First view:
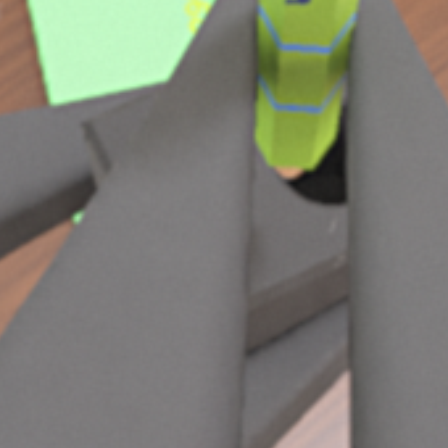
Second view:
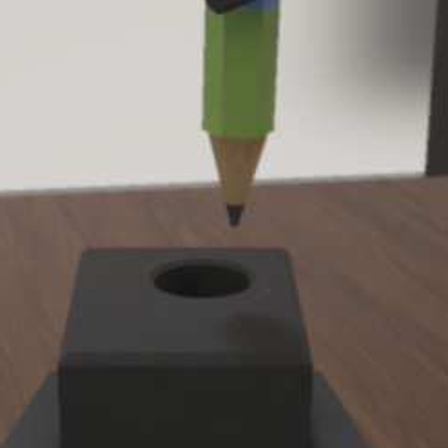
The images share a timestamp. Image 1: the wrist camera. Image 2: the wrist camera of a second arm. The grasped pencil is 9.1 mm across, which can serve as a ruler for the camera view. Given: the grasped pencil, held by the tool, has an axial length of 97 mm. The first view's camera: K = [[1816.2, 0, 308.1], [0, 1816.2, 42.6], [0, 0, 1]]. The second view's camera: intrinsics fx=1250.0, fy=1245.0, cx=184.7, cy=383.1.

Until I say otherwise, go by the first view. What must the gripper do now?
Swing the grasped pencil's back end 3° left, pivoting on its leading end. Move the grasped pencil 5.1 mm right and 7.4 mm farther from the camera. Then guide it straight in.
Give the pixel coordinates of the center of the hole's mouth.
[331, 152]
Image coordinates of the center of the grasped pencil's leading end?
[287, 175]
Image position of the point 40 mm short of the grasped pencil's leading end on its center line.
[306, 20]
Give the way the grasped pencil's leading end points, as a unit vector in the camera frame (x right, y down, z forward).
[-0.05, 0.43, 0.90]
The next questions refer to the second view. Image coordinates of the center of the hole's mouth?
[202, 277]
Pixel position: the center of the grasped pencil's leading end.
[234, 225]
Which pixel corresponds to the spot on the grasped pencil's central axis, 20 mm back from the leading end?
[240, 67]
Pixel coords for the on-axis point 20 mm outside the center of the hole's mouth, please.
[202, 135]
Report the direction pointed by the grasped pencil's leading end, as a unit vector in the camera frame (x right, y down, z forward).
[-0.02, 0.91, 0.41]
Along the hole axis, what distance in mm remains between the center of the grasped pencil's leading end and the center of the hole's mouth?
10.4 mm
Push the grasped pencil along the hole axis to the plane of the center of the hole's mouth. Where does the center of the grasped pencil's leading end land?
[233, 300]
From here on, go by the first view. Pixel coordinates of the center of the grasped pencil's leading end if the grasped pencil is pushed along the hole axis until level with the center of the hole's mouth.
[287, 207]
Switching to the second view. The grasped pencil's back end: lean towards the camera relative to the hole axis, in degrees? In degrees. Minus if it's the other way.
-2
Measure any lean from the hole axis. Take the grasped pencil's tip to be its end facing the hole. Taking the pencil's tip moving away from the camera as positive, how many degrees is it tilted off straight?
-2°
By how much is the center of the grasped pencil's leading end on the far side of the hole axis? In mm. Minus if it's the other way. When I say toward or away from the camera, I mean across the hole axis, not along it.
-7.9
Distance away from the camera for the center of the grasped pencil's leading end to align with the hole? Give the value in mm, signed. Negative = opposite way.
7.9
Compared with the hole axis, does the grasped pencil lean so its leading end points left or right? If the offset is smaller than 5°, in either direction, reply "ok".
ok
